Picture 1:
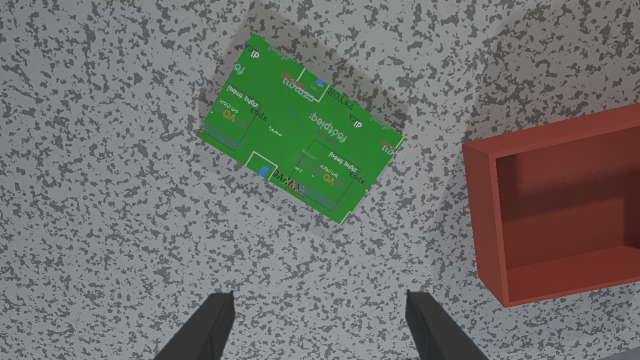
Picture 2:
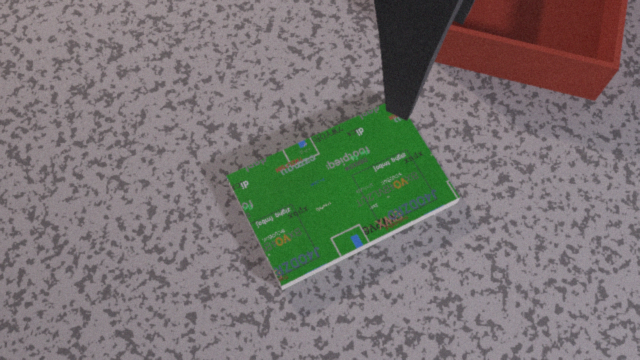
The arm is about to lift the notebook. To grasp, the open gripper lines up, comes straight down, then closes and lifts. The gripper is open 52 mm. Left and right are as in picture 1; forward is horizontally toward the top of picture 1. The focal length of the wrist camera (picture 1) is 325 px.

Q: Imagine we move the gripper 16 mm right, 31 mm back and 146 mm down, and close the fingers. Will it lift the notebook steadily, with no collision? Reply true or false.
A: false
